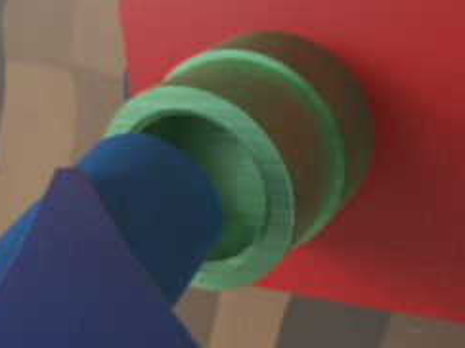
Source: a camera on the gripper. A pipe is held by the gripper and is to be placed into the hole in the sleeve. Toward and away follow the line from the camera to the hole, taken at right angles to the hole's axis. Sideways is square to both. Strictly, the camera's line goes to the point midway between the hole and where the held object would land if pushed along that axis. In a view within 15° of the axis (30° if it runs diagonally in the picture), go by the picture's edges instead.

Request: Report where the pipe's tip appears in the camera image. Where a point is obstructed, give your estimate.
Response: x=146, y=204
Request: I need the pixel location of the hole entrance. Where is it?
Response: x=187, y=194
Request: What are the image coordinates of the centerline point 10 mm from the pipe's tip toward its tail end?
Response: x=128, y=226
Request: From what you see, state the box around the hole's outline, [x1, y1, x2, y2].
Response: [121, 117, 262, 265]
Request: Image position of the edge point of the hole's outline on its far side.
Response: x=140, y=228
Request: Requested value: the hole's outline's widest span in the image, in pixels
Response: 160
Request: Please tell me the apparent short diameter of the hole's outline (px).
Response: 126
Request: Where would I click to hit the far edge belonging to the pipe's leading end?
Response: x=102, y=237
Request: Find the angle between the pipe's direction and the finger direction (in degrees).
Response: 31.9
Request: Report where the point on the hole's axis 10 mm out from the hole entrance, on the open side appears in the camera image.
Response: x=166, y=210
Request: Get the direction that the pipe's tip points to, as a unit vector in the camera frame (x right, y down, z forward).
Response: [0.50, -0.55, 0.67]
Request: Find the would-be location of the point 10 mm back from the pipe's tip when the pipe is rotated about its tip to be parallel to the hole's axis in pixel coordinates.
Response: x=123, y=221
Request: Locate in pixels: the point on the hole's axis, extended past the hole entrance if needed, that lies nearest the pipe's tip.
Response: x=163, y=212
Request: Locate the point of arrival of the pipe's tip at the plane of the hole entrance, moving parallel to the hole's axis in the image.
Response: x=170, y=186
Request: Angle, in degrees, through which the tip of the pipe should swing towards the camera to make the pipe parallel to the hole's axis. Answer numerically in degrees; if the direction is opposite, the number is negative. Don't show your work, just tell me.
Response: 1.1
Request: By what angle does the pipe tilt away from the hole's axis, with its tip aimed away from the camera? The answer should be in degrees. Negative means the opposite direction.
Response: 1.1
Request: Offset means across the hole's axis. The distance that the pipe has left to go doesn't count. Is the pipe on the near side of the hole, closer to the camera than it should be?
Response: No
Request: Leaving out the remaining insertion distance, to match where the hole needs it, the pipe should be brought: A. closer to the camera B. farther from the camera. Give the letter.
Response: A
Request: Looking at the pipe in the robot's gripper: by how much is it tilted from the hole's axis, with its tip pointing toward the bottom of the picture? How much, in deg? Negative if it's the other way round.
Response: -9.5
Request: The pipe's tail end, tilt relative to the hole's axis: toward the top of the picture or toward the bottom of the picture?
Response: Down
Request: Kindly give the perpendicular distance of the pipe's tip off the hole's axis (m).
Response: 0.0049
